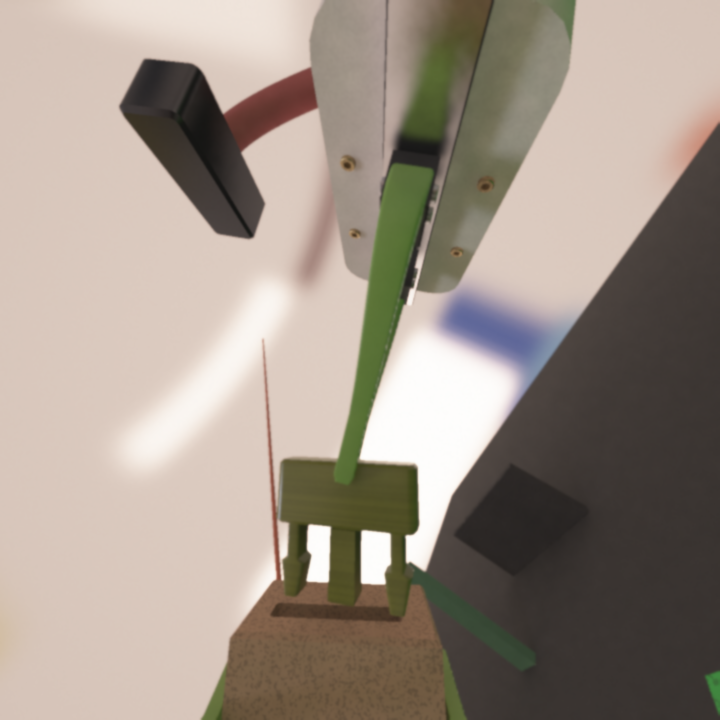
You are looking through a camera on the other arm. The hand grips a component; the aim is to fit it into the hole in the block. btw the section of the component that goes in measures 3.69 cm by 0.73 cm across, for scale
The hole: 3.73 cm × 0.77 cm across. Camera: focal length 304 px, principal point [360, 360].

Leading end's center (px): [345, 598]
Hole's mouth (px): [336, 611]
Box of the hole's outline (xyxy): [268, 602, 402, 622]
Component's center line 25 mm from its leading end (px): [346, 499]
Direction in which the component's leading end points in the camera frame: [-0.01, 0.98, -0.21]
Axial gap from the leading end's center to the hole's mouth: 6.8 mm
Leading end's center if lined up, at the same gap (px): [337, 584]
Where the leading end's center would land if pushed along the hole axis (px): [344, 628]
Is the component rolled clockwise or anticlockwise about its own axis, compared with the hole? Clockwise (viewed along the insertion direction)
Clockwise
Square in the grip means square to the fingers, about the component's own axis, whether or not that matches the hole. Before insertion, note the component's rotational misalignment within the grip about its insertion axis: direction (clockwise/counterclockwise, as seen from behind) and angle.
Clockwise, 13°
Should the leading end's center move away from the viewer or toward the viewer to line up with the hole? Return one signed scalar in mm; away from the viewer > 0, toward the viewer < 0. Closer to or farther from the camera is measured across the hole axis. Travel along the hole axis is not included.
8.0
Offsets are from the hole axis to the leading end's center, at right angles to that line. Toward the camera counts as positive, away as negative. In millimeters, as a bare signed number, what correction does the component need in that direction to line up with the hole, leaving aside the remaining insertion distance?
-8.0
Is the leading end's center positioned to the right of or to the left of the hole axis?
Right
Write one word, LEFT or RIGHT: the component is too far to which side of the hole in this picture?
RIGHT
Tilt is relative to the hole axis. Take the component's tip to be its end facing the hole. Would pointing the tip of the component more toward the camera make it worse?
No
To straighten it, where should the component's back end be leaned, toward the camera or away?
It should be leaned away from the camera.
